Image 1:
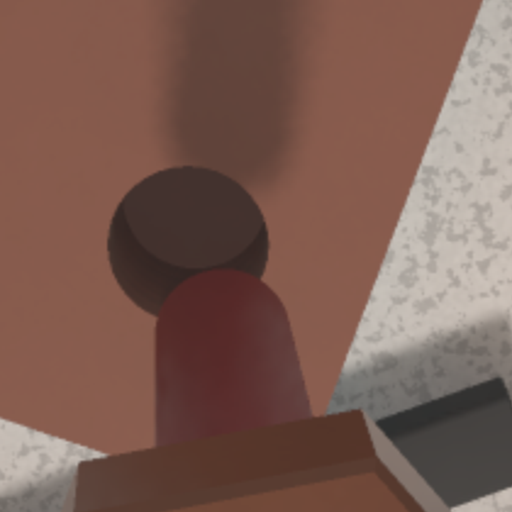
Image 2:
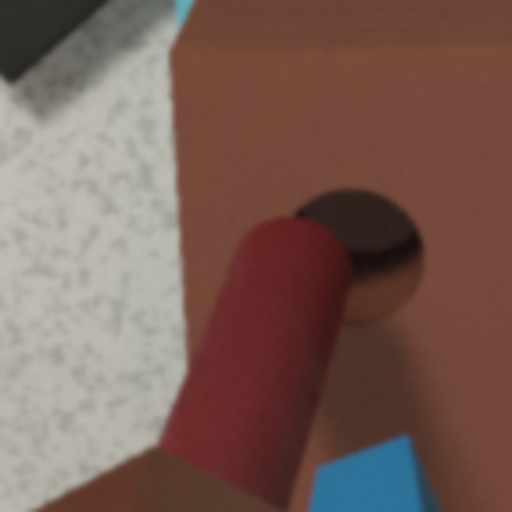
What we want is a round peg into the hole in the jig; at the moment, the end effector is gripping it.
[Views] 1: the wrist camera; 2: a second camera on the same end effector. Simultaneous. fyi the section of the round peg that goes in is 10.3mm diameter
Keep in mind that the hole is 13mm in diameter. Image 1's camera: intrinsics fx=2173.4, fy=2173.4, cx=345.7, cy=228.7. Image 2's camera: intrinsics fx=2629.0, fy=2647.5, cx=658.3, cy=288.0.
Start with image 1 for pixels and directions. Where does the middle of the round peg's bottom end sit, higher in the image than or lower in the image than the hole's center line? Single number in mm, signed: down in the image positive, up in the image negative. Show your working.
Tip at (222, 331), hole at (188, 245)
Gap along the axis ≈ 11.0 mm
Pushed straight in, it lands at (224, 297)
Its miss has a component of 51.8 px down in the image
Scale that way ≈ 12.08 px/mm
Offset = 51.8 / 12.08 = 4.3 mm
=> 4.3
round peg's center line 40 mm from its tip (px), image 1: (243, 502)
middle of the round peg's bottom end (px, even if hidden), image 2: (293, 268)
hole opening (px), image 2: (352, 257)
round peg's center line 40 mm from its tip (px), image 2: (223, 474)
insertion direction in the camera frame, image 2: [-0.05, -0.35, 0.94]
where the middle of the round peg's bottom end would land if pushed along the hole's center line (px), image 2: (303, 226)
